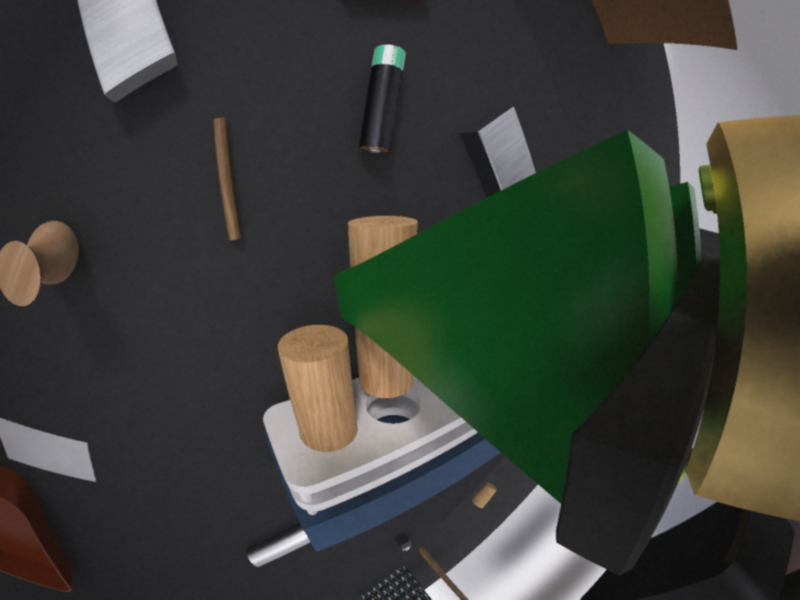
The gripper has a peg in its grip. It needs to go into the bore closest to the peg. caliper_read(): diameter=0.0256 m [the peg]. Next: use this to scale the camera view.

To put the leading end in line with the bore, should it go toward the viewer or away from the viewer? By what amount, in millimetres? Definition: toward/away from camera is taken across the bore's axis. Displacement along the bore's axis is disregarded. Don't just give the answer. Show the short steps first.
Leading end at (386, 379), bore at (393, 404)
Gap along the axis ≈ 11.2 mm
Pushed straight in, it lands at (387, 397)
Its miss has a component of 6.8 px away from the viewer
Scale that way ≈ 1.38 px/mm
Offset = 6.8 / 1.38 = 4.9 mm
So: 4.9 mm toward
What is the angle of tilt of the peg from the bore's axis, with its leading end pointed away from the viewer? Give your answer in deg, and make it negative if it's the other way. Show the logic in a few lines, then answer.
Leading end at (386, 379)
50 mm back along its center line: (383, 279)
If it were straight, that would be at (384, 279)
The difference has a component of 0.3 px toward the viewer
At about 0.89 px/mm, that's 0.3 / 0.89 = 0.3 mm
Its rear end leans asin(0.3 / 50) = 0° that way
So: 0
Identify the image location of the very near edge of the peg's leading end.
(386, 398)
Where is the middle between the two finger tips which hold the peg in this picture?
(372, 287)
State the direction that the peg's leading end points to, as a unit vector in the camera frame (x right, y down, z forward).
[0.00, 0.91, 0.42]
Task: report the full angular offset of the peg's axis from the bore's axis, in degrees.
1
